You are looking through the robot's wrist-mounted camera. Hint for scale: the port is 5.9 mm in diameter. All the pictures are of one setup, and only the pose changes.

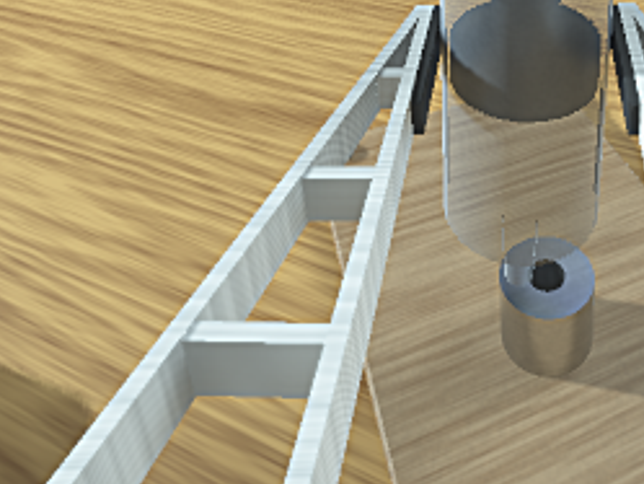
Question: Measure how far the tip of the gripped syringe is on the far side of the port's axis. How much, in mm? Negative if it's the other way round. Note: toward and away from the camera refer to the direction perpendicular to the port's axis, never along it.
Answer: -2.2

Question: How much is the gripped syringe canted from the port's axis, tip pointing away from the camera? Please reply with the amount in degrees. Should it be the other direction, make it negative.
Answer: 0

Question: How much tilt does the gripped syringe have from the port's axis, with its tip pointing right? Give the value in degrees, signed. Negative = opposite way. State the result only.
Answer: -2
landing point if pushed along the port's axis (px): [519, 287]

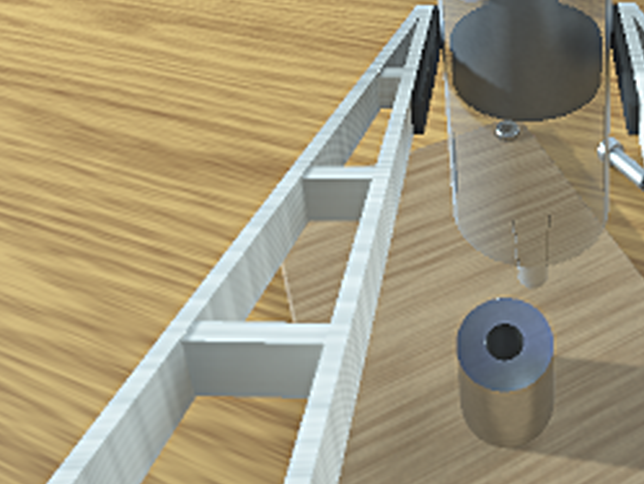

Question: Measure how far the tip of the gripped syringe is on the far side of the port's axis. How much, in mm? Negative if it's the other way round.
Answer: 2.7

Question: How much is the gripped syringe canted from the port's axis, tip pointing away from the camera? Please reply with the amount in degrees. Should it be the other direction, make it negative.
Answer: -1

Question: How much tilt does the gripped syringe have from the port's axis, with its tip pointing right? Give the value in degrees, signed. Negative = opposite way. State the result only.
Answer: 0
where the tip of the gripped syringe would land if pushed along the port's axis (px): [534, 324]

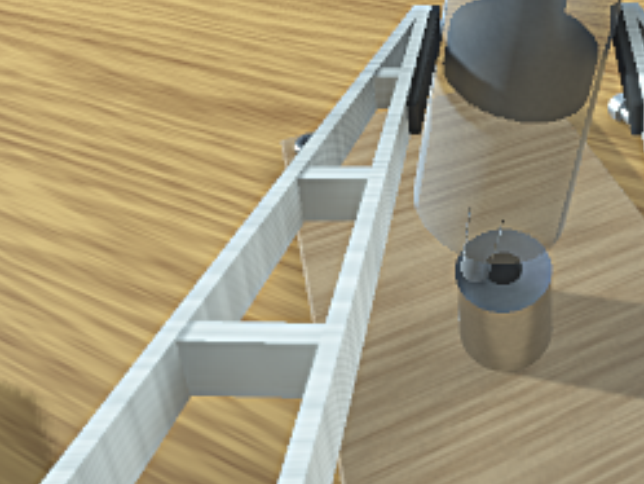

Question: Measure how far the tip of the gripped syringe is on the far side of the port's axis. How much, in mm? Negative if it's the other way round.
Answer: -0.7

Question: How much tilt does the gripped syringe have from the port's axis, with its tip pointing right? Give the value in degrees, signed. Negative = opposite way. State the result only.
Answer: -12
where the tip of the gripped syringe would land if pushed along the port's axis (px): [475, 274]

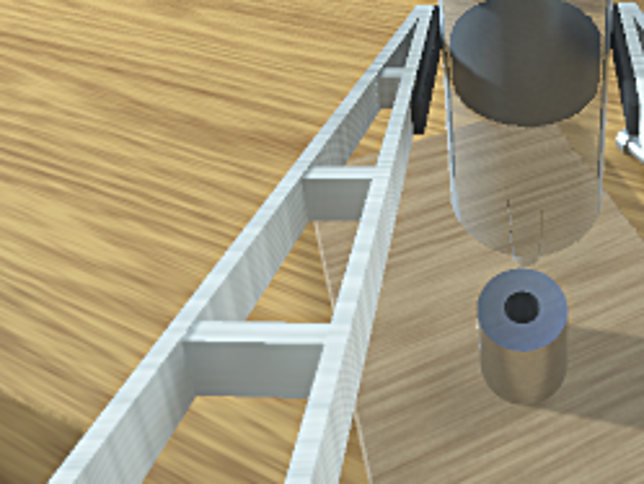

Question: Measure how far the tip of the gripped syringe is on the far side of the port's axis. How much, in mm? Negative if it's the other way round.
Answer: -0.9

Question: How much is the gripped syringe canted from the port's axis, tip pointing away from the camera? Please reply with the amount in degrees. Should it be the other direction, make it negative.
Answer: 4

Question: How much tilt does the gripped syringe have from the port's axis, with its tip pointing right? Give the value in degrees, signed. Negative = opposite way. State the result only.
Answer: -1
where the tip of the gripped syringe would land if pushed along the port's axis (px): [527, 312]

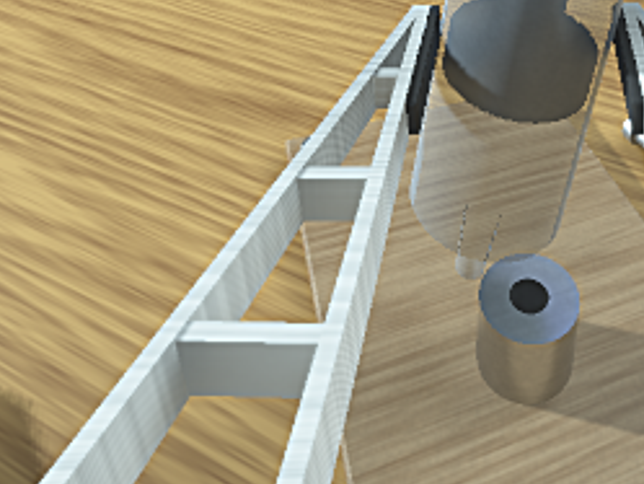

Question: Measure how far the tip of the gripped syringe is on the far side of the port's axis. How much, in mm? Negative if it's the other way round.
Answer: 3.6

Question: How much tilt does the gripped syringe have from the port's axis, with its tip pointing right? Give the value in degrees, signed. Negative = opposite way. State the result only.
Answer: -8
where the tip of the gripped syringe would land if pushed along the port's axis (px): [469, 269]

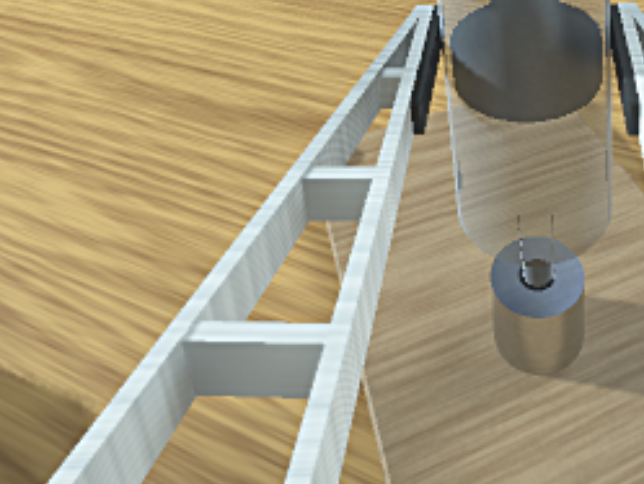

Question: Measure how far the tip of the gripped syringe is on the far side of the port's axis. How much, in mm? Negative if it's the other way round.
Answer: -3.6

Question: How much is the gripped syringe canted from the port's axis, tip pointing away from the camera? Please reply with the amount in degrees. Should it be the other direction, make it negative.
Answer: 0

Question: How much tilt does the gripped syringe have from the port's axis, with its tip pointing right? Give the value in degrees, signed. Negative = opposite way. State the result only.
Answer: 1
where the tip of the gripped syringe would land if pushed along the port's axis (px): [538, 294]

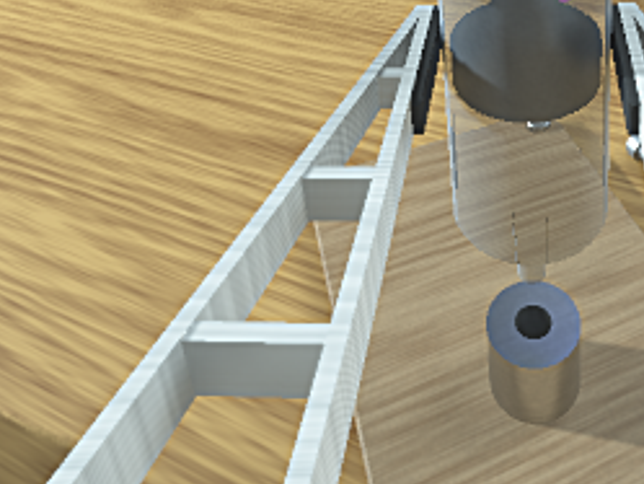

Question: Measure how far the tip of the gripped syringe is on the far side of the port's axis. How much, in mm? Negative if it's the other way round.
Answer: 0.0

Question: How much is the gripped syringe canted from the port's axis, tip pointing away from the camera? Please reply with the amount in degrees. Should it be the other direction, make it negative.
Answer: 0

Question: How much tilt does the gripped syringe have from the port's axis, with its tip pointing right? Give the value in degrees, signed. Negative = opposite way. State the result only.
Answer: 0
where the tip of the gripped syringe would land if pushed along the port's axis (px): [533, 321]

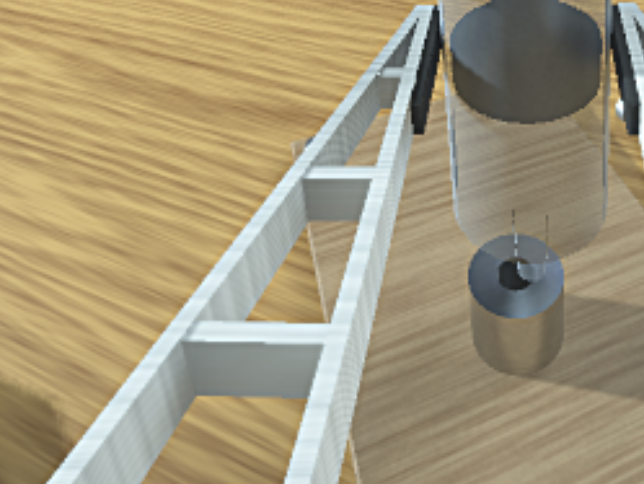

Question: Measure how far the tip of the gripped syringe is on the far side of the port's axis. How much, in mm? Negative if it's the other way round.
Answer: -0.5

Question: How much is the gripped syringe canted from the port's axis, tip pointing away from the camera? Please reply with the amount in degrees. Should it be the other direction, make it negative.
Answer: 0

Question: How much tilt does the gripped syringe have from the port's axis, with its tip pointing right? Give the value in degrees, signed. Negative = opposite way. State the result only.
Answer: 0
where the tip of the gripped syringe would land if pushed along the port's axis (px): [532, 276]
